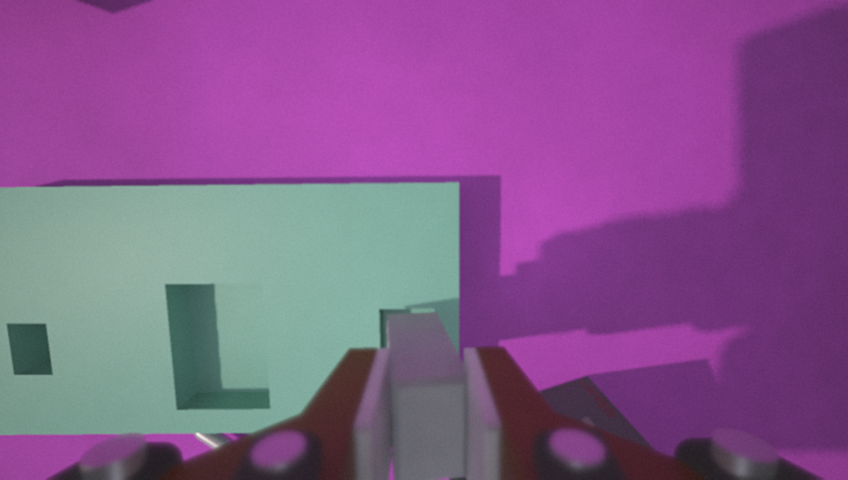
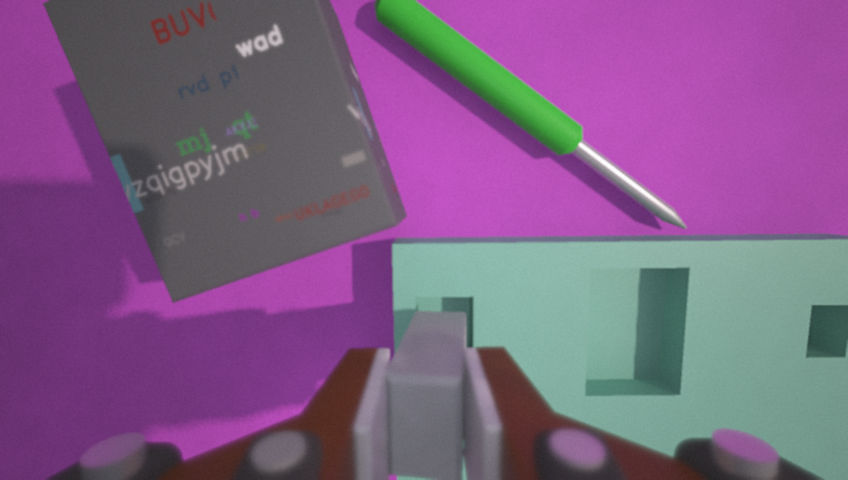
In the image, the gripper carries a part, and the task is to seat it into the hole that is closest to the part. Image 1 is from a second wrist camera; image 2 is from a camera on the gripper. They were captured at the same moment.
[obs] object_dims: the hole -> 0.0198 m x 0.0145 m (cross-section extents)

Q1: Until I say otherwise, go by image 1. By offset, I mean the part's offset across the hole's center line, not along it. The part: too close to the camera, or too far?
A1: Too close
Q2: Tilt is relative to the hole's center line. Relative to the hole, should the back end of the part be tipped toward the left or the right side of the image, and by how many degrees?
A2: Toward the left side, 7 degrees
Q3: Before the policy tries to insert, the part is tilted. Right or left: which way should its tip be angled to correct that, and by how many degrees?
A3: Right, 7 degrees
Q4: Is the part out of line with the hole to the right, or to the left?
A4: right
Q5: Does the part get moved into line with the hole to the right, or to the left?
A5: left
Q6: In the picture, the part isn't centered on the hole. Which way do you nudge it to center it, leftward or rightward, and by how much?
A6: Leftward, 0.9 mm
